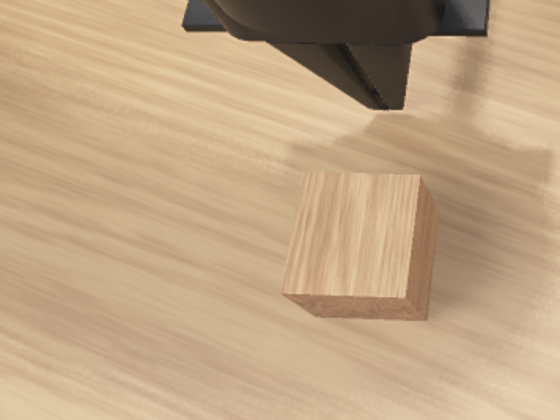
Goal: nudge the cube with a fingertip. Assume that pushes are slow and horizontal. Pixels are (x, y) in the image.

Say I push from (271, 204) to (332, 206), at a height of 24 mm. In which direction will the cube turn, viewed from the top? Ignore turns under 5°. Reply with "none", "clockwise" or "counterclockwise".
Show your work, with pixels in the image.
In the image, it goes mostly right.
The center of mass is at (366, 248).
The push's line passes above the center of mass.
Pushing right, above the center of mass, turns it clockwise.
Answer: clockwise
